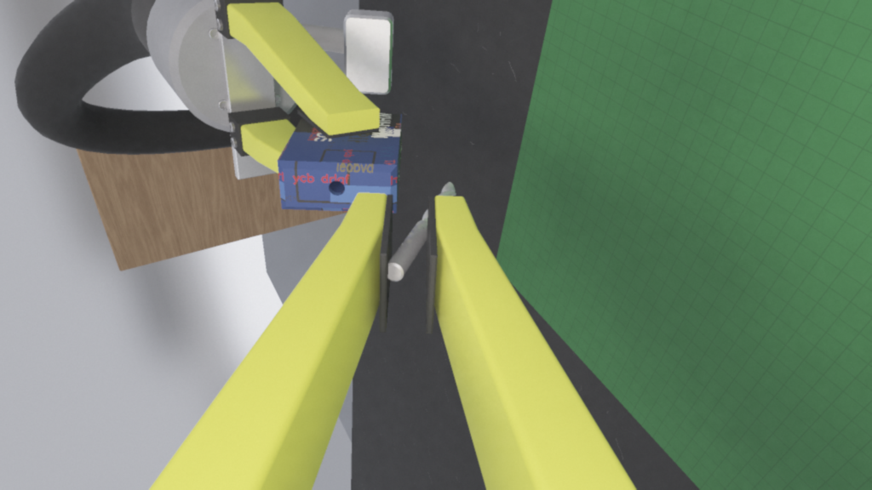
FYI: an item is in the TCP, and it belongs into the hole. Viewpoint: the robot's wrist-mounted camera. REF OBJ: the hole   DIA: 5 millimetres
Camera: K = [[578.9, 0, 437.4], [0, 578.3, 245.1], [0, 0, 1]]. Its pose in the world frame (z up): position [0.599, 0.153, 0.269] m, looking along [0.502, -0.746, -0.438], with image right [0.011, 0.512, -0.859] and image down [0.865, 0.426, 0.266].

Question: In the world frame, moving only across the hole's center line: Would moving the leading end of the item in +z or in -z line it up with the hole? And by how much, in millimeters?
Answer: +z, 30 mm

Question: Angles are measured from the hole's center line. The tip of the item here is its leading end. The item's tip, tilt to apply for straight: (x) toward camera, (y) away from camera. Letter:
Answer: x

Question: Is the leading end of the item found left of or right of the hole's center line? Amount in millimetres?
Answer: right, 34 mm

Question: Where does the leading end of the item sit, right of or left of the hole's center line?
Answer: right

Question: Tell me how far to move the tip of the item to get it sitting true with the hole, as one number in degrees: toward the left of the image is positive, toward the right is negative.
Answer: 16°

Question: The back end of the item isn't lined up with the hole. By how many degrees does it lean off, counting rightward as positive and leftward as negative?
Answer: -16°

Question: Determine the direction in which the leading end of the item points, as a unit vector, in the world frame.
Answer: [0.11, -0.71, -0.69]

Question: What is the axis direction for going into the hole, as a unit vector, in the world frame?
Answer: [0.00, -0.87, -0.49]

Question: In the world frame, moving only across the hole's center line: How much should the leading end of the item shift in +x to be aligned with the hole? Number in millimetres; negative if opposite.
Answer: +2

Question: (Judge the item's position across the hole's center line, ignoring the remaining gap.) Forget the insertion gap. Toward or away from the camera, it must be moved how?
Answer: Away from the camera

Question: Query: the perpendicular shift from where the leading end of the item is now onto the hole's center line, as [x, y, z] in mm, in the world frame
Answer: [2.3, -17.0, 30.2]

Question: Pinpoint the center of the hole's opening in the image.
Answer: (336, 188)

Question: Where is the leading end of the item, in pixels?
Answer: (451, 188)

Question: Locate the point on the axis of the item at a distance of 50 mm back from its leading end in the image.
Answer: (402, 258)

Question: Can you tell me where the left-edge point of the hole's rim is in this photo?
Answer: (328, 187)

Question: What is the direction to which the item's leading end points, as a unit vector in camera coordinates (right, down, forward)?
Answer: [0.23, -0.39, 0.89]

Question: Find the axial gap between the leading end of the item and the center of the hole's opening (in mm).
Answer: 7 mm

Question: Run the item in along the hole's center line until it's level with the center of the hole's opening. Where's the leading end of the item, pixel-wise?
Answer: (450, 179)

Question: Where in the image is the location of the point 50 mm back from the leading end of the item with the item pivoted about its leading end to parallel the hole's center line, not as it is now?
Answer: (461, 283)

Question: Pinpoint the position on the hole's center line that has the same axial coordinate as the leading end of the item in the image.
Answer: (333, 198)
